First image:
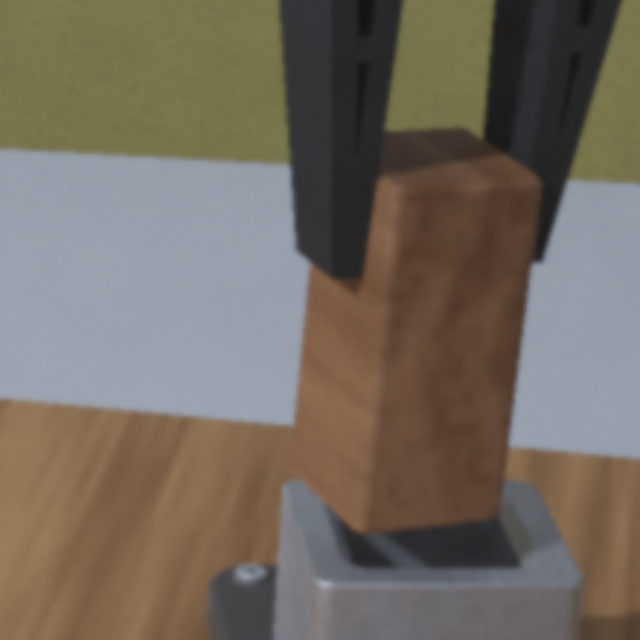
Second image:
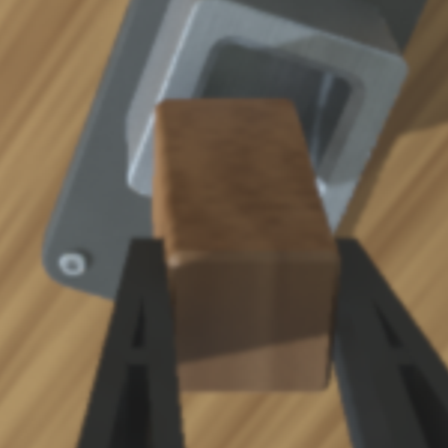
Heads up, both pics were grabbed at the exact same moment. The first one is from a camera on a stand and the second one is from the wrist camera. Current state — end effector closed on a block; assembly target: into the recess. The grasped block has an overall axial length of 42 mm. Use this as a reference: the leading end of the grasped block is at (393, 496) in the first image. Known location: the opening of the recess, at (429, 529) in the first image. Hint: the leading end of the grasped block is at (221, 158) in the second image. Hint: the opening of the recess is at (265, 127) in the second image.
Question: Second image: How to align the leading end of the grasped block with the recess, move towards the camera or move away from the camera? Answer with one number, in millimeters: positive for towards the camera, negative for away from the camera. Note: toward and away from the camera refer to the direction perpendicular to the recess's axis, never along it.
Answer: 0.8
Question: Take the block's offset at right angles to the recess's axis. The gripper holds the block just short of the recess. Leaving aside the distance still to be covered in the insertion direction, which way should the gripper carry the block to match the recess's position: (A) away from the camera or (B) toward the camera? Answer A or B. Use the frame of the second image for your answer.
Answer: B
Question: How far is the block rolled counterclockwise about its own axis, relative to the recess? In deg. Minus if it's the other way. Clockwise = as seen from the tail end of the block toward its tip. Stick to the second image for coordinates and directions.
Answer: 19
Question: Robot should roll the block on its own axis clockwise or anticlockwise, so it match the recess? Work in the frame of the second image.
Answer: clockwise
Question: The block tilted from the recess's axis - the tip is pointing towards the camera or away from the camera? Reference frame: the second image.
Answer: towards
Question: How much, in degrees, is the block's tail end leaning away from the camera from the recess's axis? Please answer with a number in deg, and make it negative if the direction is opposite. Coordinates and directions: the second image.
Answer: 3
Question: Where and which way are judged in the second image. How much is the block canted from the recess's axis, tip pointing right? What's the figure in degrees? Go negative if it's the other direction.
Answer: 0
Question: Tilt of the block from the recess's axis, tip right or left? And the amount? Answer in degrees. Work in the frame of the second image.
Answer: 0°
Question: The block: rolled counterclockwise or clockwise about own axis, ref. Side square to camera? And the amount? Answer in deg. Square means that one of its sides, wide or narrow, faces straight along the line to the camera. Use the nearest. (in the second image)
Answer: clockwise, 11°
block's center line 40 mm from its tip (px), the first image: (430, 169)
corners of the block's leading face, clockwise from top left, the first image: (292, 473), (424, 459), (494, 519), (360, 535)
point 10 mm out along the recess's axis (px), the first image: (435, 450)
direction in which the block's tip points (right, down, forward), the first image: [-0.10, 0.93, 0.37]
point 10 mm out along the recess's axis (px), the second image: (272, 156)
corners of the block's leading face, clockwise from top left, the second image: (160, 101), (288, 101), (281, 214), (157, 214)
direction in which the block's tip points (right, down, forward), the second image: [0.00, -0.43, 0.90]
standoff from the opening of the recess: 6.0 mm
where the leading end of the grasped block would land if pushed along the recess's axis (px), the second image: (219, 141)
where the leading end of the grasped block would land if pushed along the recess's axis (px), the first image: (389, 543)
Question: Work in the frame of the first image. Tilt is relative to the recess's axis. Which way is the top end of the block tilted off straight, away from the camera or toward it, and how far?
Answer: Toward the camera, 2 degrees
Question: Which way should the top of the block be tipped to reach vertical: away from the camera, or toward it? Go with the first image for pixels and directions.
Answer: away
